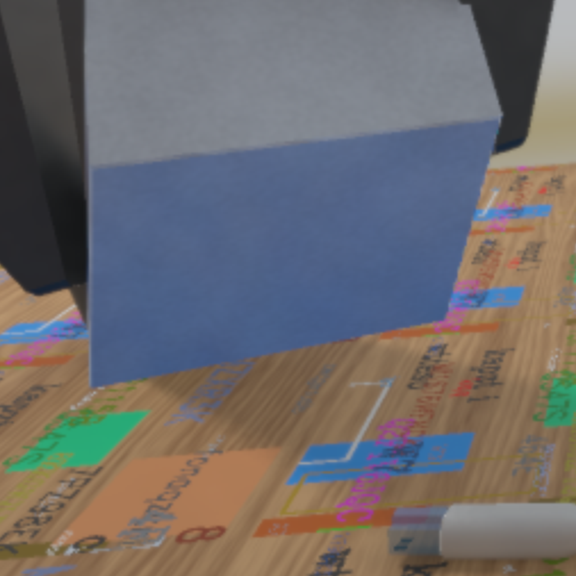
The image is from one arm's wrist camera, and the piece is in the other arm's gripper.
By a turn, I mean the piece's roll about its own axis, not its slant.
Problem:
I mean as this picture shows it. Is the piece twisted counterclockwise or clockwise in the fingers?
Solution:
clockwise
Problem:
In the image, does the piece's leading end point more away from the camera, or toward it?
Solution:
toward
